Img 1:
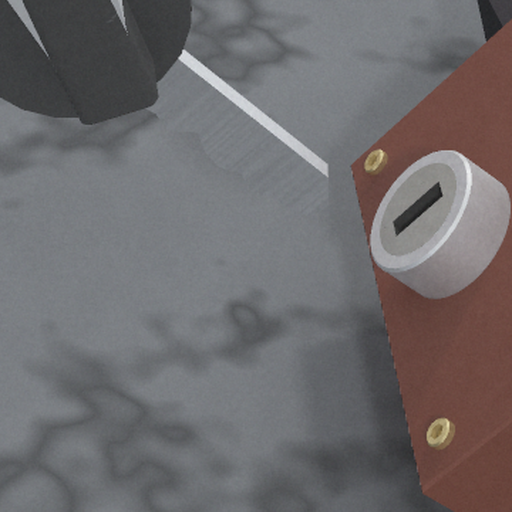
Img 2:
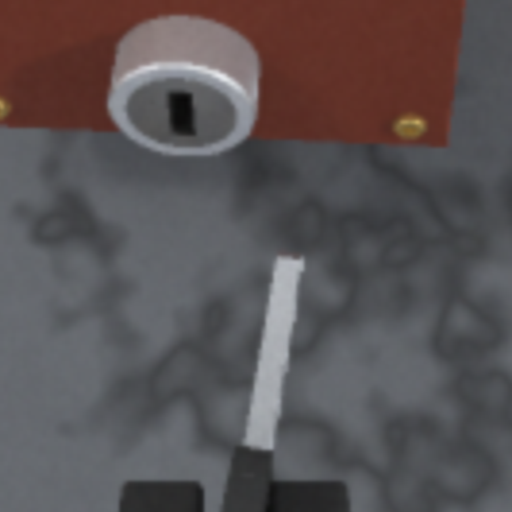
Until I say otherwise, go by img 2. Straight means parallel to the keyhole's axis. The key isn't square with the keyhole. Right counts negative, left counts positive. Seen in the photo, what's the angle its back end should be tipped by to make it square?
-5°
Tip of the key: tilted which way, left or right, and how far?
5° to the right
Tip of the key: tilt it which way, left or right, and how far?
5° to the left
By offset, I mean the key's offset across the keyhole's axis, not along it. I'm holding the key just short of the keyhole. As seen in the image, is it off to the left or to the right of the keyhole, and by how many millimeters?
To the right, 15 mm
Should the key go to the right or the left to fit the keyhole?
It should go to the left.
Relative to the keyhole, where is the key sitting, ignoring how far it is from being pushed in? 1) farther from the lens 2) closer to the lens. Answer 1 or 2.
2
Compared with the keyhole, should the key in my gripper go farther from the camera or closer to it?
It should go farther from the camera.
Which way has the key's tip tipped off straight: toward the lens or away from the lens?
Away from the lens, by 2°.
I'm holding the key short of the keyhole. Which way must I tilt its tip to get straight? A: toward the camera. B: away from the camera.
A
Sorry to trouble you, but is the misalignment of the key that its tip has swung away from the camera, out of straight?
Yes
